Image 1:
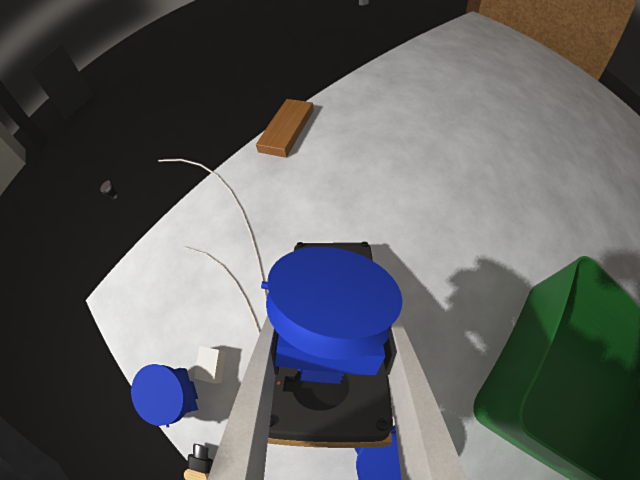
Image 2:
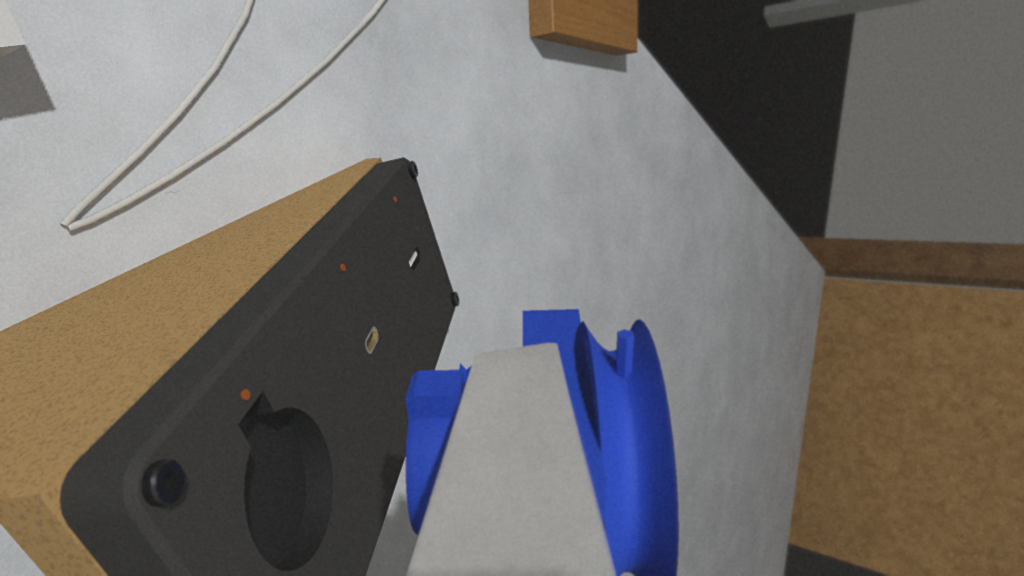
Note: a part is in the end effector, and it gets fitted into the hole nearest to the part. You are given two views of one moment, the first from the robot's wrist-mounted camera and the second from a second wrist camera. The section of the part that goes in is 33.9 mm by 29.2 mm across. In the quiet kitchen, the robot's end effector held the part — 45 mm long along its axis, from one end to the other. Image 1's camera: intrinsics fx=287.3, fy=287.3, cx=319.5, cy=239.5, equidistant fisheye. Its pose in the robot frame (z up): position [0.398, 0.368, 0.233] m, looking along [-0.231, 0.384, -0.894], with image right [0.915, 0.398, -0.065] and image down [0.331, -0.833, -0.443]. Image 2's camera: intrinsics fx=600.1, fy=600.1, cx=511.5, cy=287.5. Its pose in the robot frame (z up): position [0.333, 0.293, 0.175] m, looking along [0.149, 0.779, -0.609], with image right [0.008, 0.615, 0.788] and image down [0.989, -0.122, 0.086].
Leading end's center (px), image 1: (318, 354)
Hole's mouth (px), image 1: (320, 385)
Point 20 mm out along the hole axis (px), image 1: (319, 366)
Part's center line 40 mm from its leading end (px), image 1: (334, 293)
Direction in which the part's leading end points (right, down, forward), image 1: [-0.16, 0.86, 0.49]
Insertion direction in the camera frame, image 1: [0.04, 0.84, 0.54]
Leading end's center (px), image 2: (420, 459)
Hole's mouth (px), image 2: (294, 485)
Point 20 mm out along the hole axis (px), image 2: (384, 473)
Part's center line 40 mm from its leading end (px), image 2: (620, 455)
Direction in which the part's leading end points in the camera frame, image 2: [-1.00, 0.03, 0.04]
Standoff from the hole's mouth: 27 mm
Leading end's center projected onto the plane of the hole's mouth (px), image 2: (299, 475)
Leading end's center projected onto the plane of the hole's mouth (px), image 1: (321, 380)

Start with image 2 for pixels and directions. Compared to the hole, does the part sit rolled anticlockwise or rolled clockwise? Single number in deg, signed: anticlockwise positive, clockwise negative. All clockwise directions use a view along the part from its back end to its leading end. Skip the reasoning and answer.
+2

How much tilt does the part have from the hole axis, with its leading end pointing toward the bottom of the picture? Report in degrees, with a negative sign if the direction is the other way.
-6

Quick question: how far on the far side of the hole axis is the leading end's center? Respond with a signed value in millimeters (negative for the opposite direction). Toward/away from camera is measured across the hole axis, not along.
+2

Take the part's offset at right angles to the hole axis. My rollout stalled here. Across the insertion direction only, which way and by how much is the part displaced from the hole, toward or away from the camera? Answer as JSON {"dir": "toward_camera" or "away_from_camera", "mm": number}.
{"dir": "away_from_camera", "mm": 2}

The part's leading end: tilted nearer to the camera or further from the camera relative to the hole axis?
Nearer

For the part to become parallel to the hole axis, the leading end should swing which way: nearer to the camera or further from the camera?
Further

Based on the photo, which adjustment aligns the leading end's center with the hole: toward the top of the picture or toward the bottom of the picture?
Down

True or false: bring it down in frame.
True
